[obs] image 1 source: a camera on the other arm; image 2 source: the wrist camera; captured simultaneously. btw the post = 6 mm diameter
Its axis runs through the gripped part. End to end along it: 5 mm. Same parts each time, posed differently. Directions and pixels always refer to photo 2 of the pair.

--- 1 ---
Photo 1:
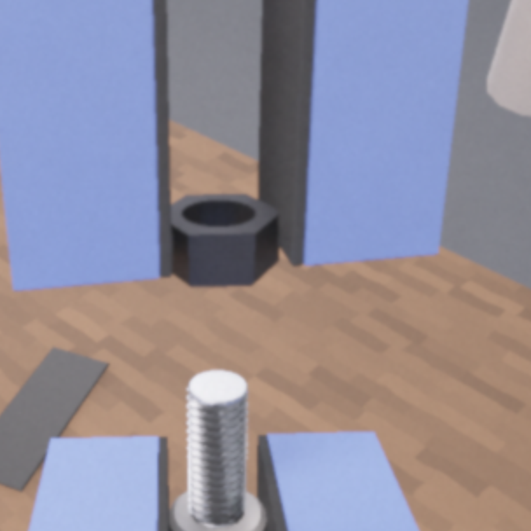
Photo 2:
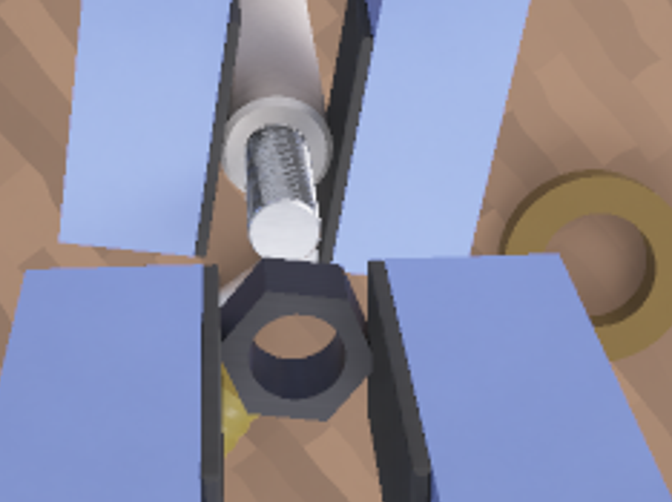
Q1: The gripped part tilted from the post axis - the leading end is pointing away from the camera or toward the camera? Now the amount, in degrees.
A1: 0°
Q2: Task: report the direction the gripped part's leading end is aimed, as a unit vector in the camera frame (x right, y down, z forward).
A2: [-0.03, -0.32, 0.95]

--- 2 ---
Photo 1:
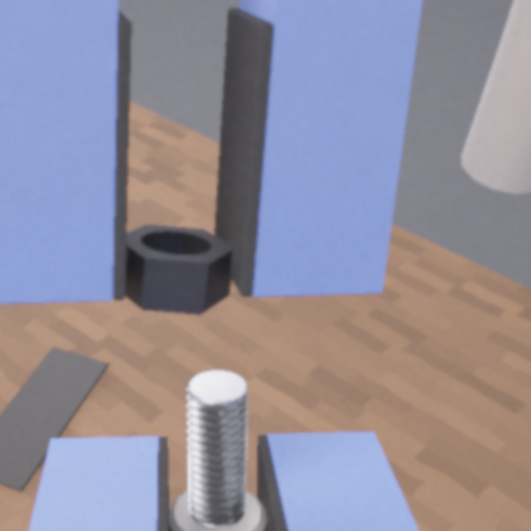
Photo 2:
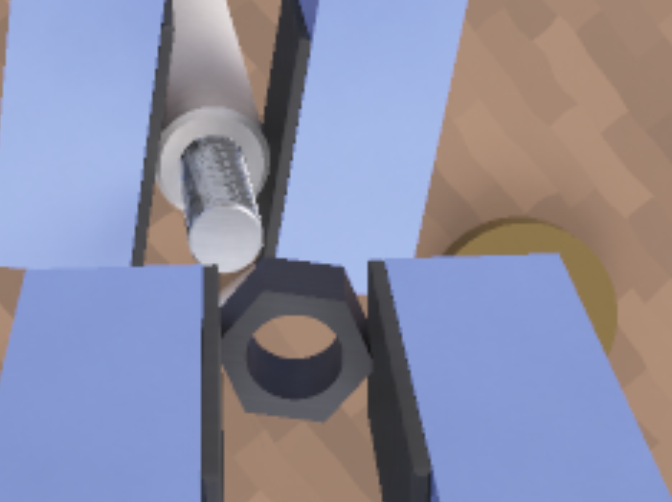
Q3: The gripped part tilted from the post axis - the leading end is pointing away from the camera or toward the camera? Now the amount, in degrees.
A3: toward, 2°
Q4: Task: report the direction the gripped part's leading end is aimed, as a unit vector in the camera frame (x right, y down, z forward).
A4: [0.03, -0.32, 0.95]

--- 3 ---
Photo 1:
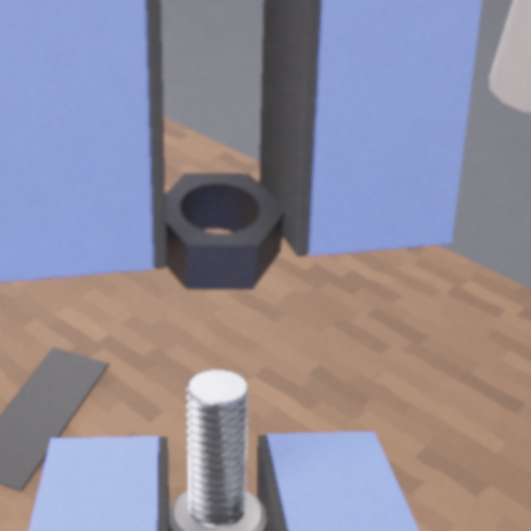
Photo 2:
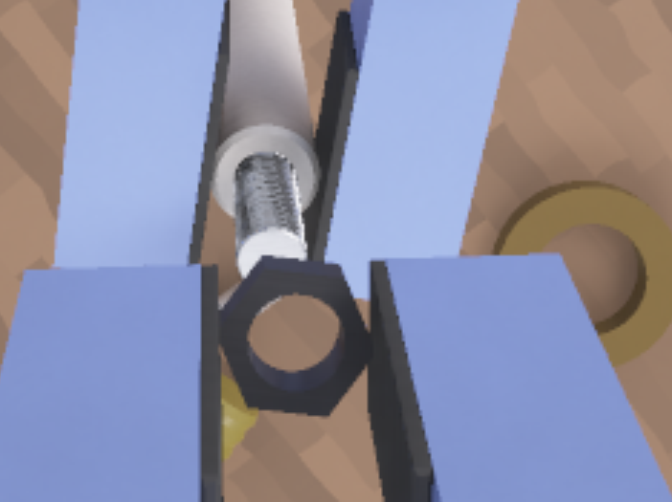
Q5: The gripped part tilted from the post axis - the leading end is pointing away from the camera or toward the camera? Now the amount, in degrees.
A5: away, 17°
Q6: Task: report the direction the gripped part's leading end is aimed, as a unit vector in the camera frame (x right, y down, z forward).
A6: [-0.03, -0.02, 1.00]

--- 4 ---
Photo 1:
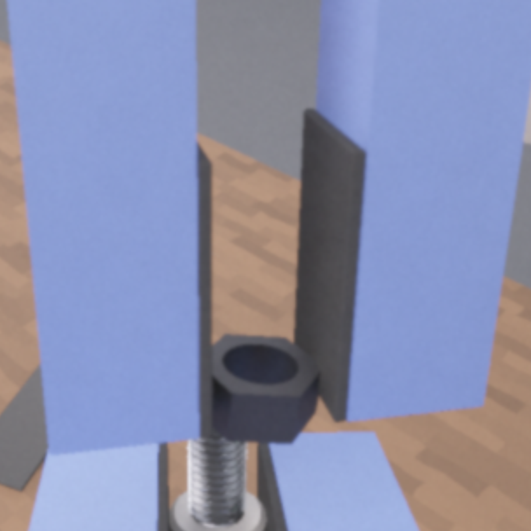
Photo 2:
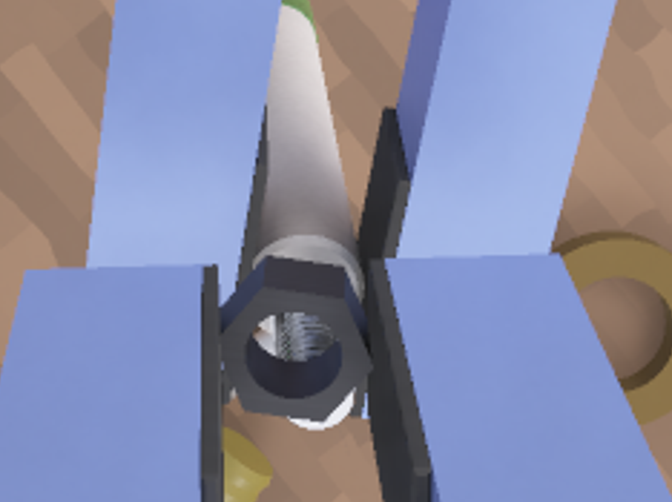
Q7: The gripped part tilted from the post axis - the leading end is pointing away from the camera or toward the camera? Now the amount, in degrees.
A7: away, 2°
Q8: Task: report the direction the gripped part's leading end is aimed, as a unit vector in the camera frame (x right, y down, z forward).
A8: [0.05, -0.28, 0.96]

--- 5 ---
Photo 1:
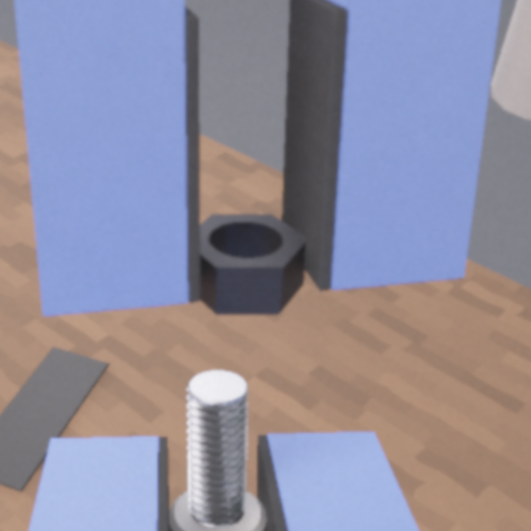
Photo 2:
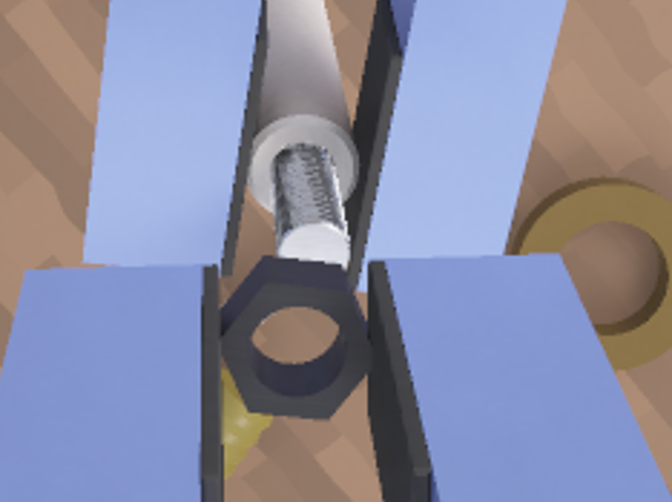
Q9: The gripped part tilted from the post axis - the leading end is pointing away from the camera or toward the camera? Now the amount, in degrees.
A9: away, 6°
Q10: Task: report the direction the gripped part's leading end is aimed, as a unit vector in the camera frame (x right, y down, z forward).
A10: [-0.03, -0.21, 0.98]

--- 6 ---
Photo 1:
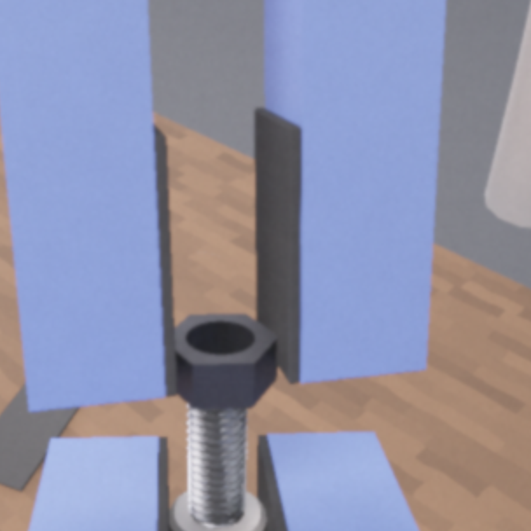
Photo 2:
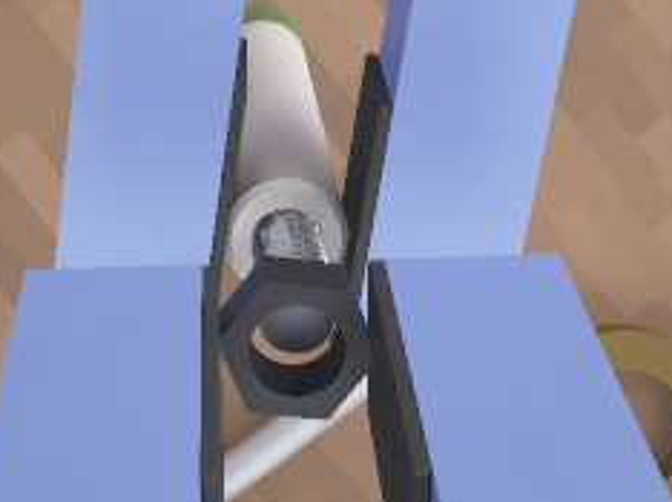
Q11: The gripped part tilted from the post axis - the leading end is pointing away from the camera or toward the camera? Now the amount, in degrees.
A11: 0°
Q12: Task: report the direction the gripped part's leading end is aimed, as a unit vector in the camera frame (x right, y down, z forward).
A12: [-0.03, -0.19, 0.98]
